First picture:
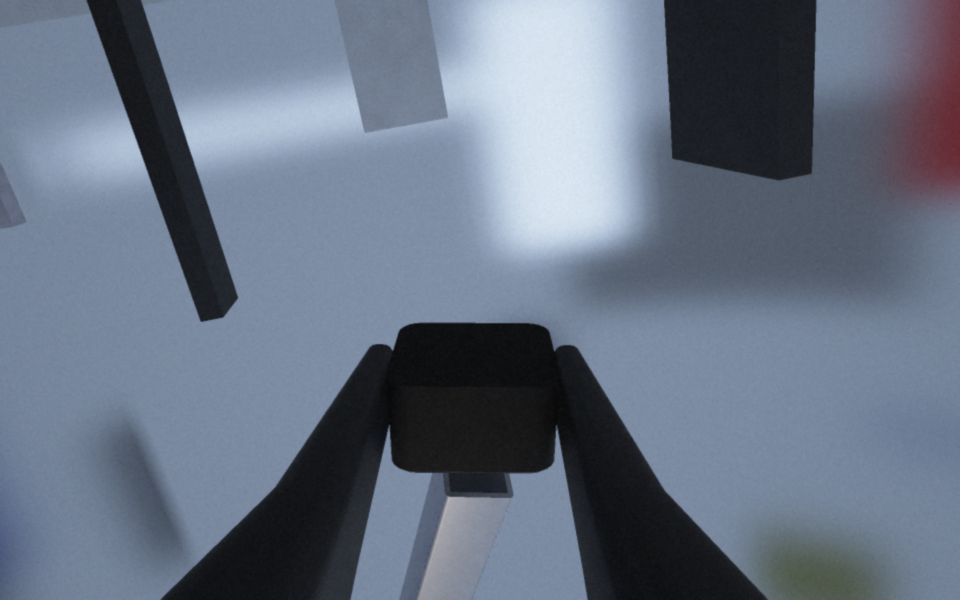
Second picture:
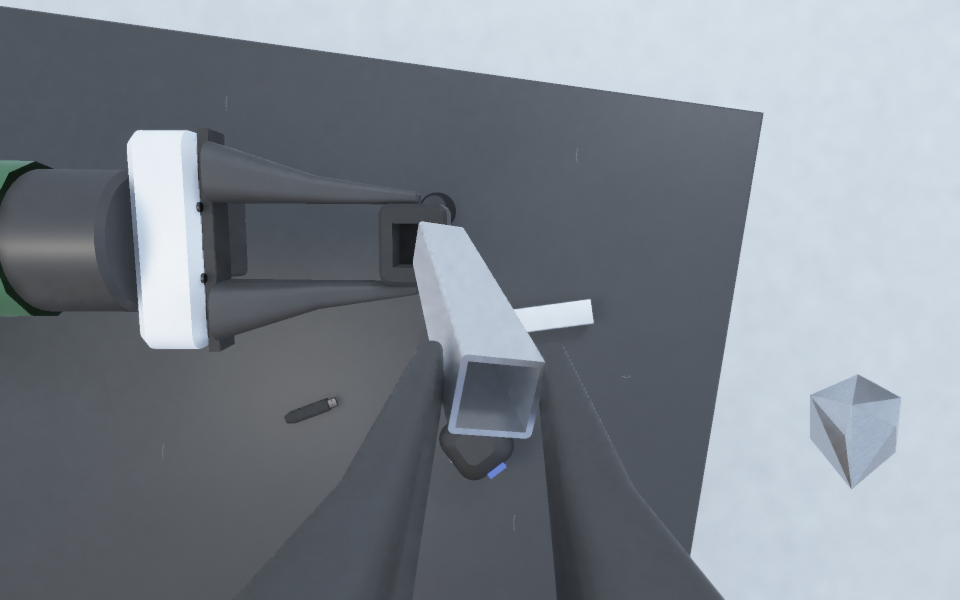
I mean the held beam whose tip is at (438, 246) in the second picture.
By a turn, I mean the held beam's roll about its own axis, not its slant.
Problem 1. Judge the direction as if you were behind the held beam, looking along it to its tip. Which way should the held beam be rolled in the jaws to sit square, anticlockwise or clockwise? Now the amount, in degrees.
anticlockwise, 10.6°
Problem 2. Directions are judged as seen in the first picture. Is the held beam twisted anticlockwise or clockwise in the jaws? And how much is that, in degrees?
anticlockwise, 10.6°
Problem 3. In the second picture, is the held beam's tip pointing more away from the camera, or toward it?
away
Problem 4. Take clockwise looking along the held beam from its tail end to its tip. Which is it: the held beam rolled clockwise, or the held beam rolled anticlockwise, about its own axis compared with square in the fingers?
clockwise
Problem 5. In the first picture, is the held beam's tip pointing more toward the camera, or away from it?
toward
